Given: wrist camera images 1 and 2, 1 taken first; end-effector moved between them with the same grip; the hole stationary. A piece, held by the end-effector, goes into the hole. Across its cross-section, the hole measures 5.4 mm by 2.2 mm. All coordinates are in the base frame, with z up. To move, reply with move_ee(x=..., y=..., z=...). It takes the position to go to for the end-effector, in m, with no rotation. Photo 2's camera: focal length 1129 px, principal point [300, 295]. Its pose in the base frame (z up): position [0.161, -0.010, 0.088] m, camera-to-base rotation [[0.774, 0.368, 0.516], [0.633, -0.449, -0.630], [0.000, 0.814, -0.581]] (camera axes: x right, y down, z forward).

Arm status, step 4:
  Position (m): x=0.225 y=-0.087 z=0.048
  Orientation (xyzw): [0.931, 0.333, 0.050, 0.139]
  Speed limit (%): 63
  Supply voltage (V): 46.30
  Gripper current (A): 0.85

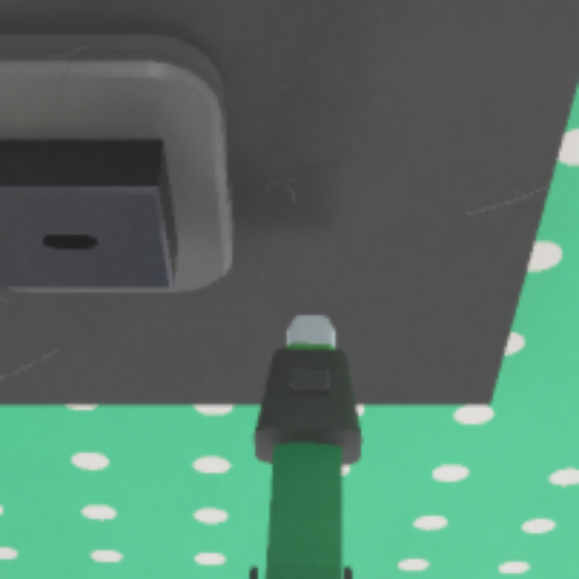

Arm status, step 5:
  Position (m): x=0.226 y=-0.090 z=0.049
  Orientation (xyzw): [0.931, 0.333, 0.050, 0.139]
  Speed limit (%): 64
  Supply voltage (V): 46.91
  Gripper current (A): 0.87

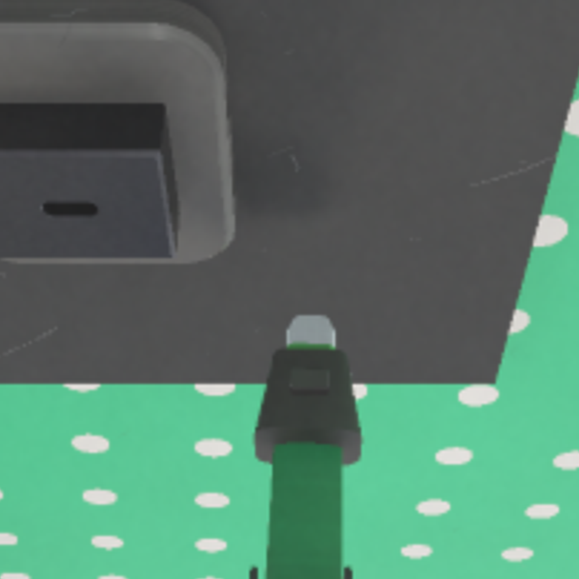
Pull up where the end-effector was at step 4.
x=0.225 y=-0.087 z=0.048

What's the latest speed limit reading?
64%

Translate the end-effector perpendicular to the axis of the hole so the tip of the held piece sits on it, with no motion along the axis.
move_ee(x=0.198, y=-0.092, z=0.049)
